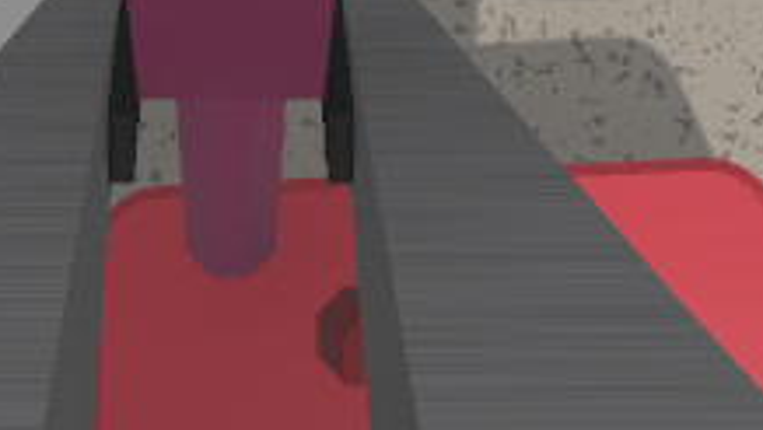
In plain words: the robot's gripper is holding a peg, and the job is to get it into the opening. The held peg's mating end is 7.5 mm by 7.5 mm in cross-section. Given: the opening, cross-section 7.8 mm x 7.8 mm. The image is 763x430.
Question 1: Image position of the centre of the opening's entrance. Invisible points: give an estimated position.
[362, 333]
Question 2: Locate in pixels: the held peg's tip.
[230, 234]
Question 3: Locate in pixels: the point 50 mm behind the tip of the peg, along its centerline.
[230, 36]
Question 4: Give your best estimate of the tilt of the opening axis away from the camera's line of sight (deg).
10°
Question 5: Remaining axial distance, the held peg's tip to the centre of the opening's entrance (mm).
Hard to tell when looking along the axis: about 0 to 19 mm. A side view would help.
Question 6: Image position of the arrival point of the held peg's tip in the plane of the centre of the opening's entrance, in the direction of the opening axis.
[239, 242]
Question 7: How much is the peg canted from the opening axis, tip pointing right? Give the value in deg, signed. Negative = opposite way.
-10
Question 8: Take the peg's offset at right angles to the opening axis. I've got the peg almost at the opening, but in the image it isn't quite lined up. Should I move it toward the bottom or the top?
bottom
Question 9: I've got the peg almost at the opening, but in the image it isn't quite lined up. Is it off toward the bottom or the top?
top
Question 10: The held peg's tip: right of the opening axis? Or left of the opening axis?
left
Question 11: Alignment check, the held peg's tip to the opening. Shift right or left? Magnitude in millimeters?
right, 10.5 mm
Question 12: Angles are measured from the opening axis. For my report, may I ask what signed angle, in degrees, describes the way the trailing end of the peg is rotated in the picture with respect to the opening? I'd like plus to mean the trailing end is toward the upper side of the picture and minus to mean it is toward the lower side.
+5°
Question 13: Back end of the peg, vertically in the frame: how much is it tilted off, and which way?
5°, up
